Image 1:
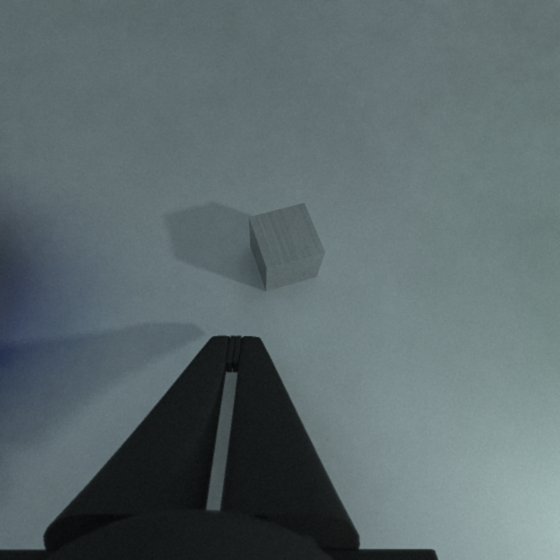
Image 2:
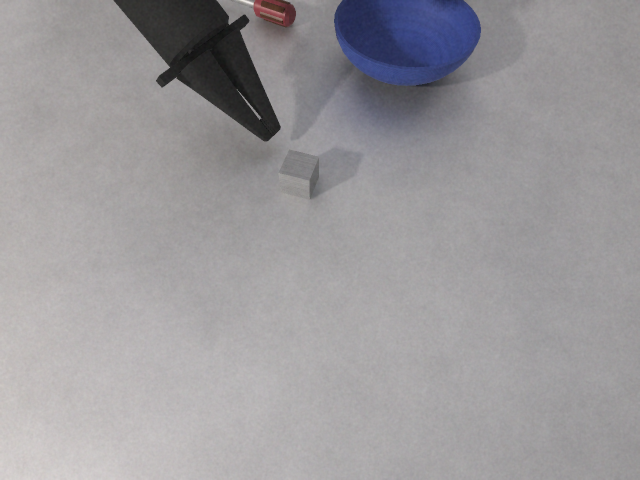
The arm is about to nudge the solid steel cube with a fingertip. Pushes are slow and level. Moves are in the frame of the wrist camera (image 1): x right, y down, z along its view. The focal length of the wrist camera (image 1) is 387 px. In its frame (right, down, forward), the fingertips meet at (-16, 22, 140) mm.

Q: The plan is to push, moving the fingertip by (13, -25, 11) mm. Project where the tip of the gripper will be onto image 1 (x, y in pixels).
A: (271, 271)

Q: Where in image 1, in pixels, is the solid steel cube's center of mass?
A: (284, 248)

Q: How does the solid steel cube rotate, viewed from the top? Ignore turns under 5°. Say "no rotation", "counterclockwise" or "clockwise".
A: no rotation
